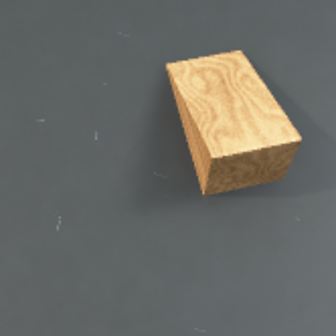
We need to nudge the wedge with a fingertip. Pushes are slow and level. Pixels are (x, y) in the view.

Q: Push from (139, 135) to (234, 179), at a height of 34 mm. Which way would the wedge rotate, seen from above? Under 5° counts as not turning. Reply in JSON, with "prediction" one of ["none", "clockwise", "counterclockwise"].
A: {"prediction": "counterclockwise"}
